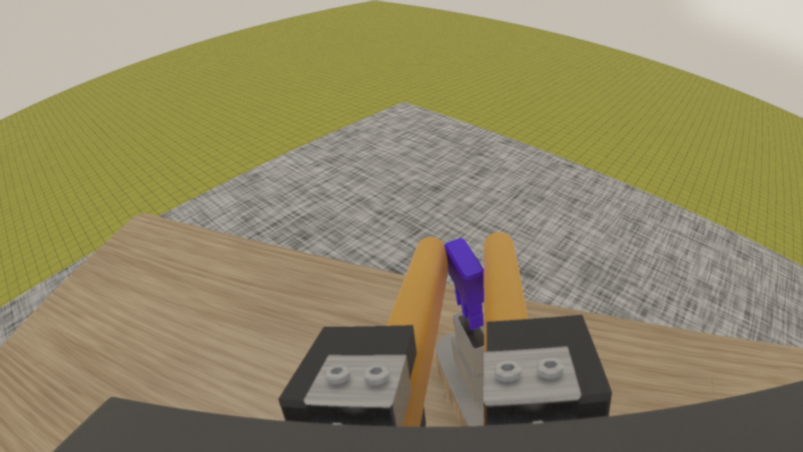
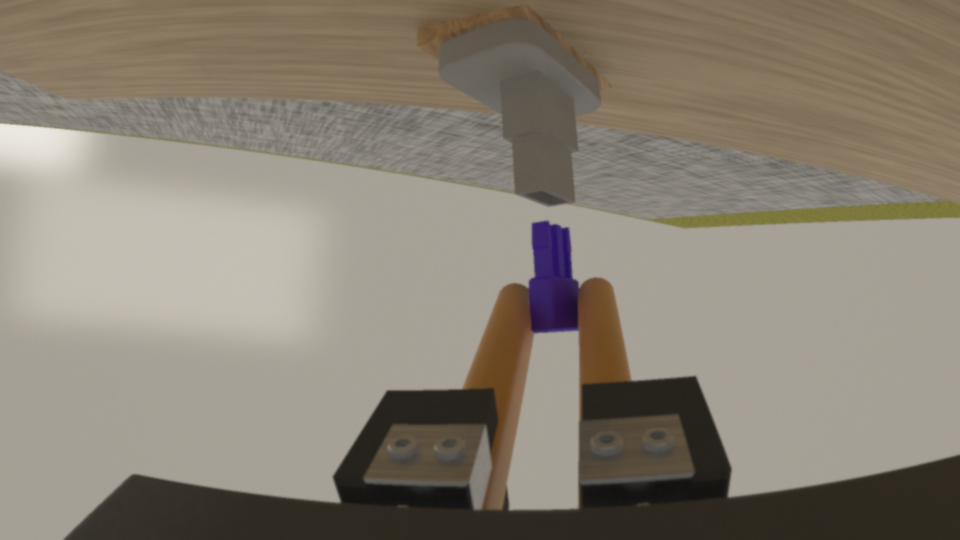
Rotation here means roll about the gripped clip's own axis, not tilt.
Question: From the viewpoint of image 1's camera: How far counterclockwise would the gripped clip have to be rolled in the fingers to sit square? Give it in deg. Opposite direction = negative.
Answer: -23
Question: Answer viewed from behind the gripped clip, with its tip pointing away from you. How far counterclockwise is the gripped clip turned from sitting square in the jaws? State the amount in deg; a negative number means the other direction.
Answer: 23
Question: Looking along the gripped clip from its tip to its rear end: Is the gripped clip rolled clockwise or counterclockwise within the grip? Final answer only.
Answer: Clockwise
